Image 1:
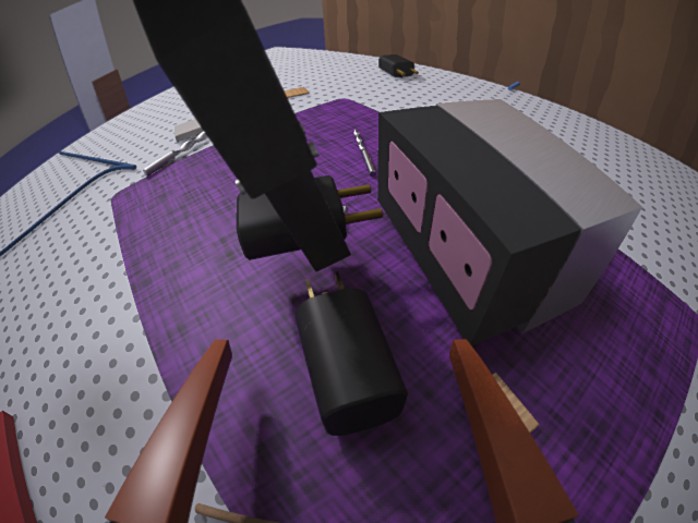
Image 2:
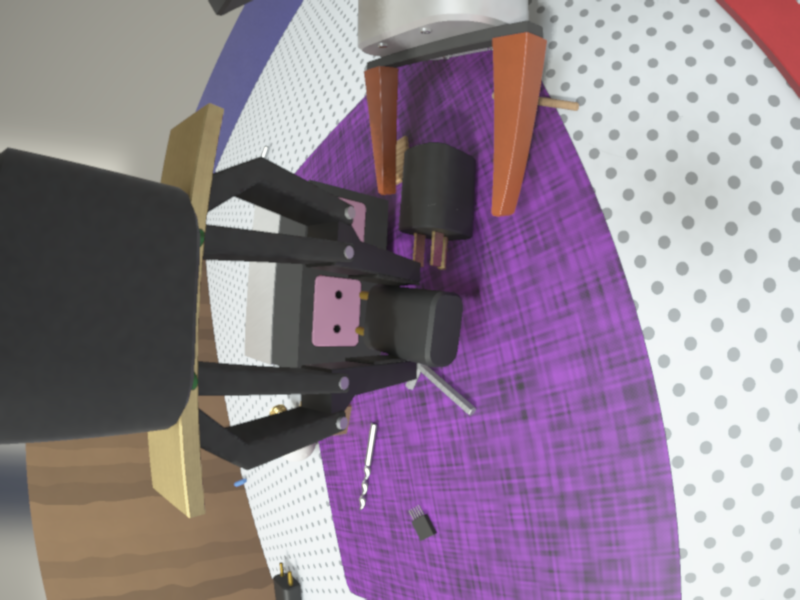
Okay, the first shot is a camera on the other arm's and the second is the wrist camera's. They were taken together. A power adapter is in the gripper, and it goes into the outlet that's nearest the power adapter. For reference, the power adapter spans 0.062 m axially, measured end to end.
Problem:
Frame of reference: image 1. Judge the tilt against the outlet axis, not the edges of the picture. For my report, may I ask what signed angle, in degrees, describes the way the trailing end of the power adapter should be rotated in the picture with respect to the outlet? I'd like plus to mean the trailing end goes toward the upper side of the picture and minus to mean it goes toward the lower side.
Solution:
-3.2°

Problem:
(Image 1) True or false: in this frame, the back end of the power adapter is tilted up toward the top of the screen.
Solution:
True
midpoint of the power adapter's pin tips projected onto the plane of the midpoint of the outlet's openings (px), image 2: [344, 311]
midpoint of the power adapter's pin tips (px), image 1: [376, 200]
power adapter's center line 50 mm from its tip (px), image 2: [426, 326]

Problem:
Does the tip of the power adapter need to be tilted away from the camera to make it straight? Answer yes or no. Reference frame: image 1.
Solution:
yes

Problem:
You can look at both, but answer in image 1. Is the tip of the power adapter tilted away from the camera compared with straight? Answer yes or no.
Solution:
no
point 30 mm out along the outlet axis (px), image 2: [370, 313]
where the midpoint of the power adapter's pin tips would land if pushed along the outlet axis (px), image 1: [404, 193]
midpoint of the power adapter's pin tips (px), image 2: [359, 312]
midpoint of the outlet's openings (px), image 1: [404, 185]

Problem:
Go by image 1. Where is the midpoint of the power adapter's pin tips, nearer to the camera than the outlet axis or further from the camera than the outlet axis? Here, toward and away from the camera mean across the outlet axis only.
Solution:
further
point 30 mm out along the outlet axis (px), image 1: [343, 199]
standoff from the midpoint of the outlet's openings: 14.5 mm
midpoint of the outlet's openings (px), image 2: [337, 311]
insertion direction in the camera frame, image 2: [-0.67, 0.00, 0.74]
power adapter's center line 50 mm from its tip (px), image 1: [268, 220]
